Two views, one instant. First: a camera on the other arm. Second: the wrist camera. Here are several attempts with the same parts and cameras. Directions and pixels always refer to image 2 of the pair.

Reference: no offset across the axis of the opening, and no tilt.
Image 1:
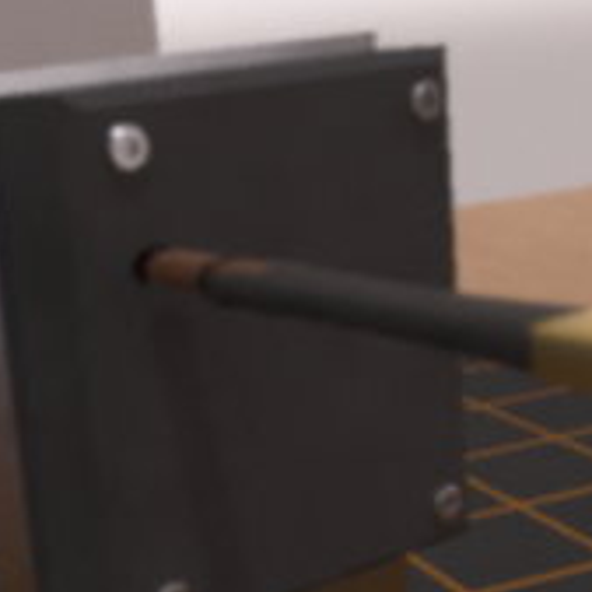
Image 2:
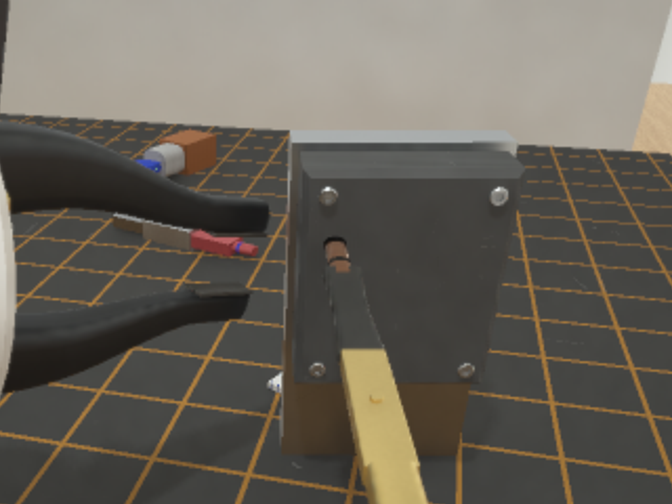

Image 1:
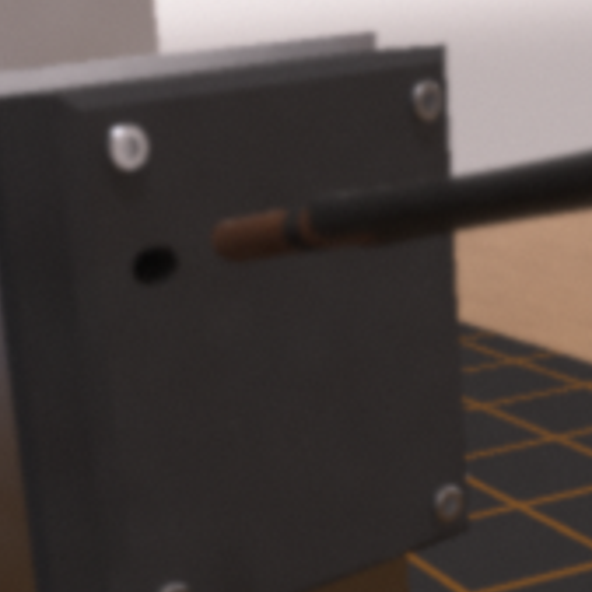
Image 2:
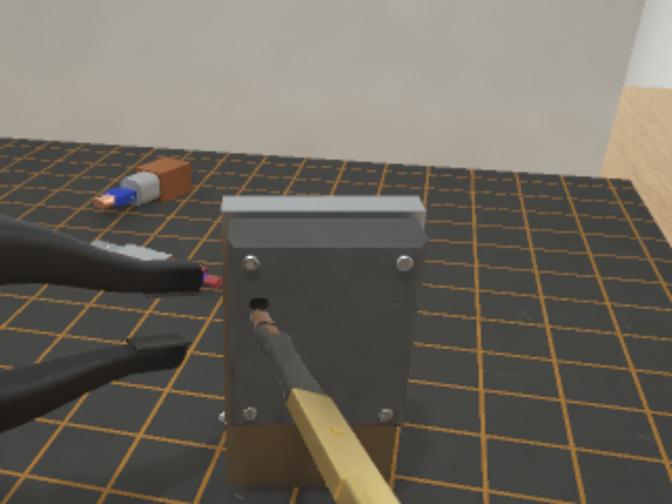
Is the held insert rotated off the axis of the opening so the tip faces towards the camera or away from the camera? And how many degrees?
9.7° away
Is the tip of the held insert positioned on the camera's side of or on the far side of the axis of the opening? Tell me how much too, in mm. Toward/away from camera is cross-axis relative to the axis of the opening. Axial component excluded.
3.3 mm to the camera's side
